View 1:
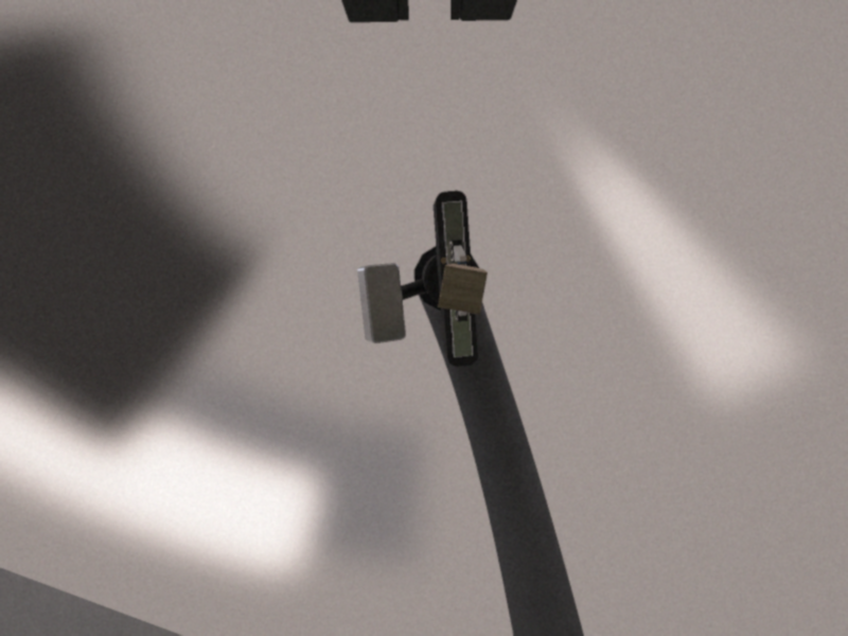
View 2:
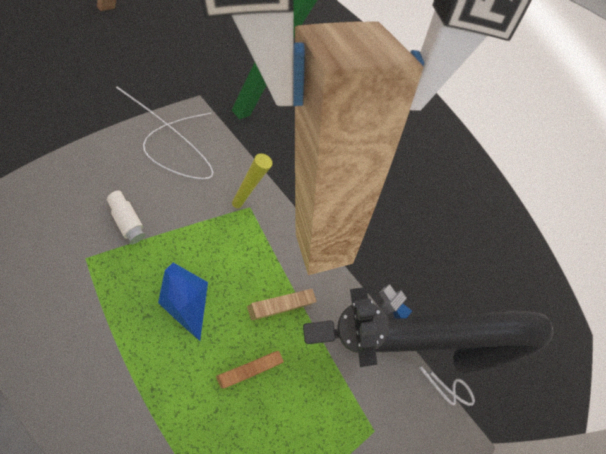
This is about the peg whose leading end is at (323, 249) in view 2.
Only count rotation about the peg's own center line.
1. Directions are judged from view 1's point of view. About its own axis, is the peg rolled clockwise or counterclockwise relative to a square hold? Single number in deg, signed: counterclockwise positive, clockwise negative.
-14
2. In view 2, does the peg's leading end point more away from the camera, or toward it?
away
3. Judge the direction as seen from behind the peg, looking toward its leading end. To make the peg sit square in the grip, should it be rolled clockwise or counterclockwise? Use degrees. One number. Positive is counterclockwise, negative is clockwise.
-14
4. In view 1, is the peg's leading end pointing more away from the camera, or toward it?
toward
